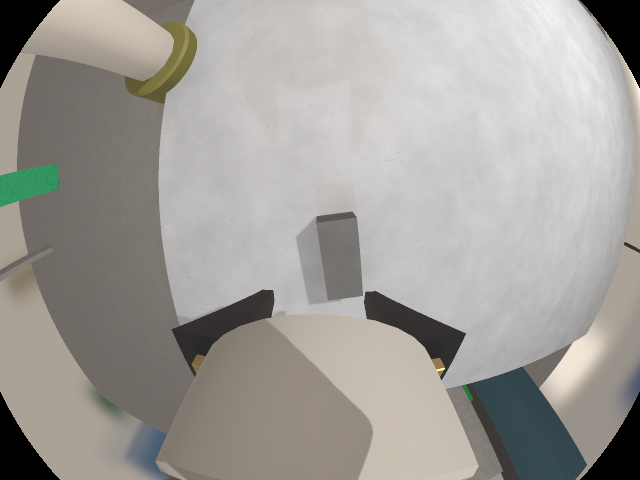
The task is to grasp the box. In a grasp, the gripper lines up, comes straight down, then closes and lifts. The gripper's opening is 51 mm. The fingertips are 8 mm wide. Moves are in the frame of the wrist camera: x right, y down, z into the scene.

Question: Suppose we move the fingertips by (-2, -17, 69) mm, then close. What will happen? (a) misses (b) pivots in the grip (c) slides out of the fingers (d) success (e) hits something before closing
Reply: e
